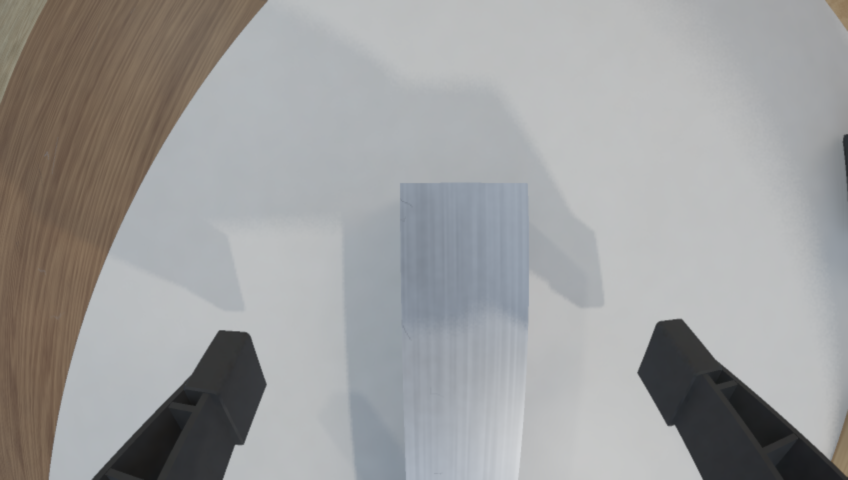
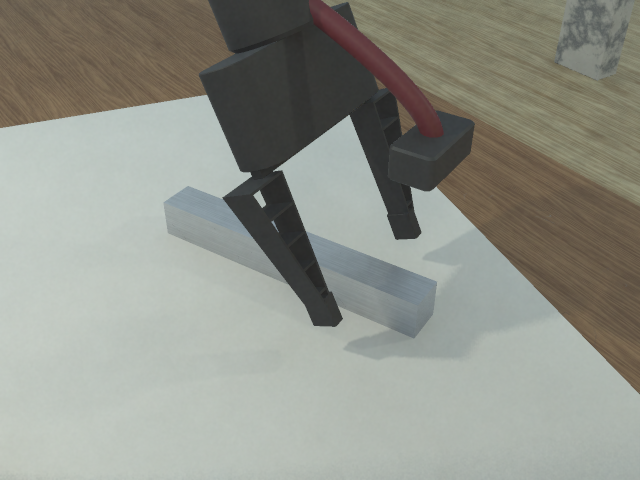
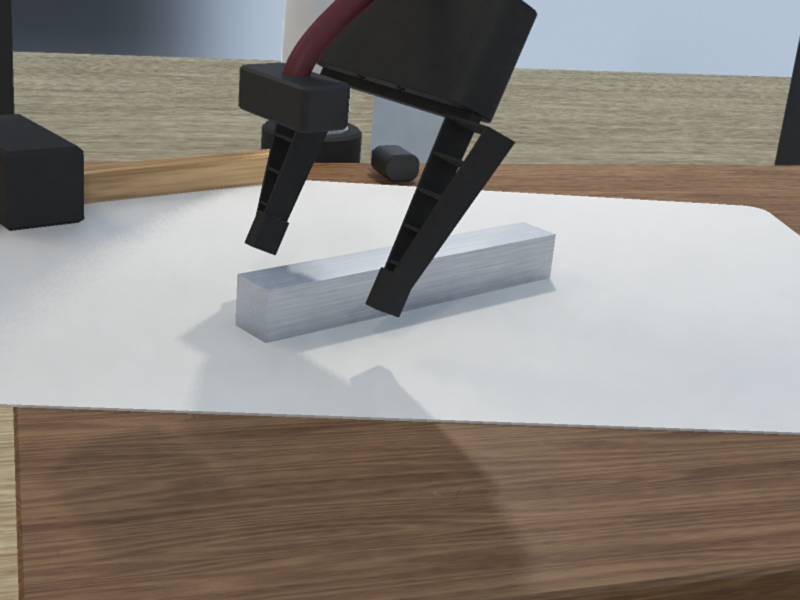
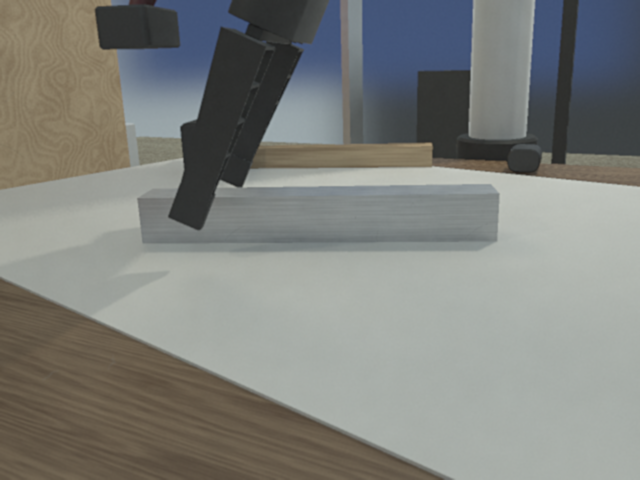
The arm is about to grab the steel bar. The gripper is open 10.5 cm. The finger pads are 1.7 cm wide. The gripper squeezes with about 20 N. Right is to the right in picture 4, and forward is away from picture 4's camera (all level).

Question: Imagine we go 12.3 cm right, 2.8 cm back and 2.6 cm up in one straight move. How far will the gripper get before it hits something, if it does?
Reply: All the way
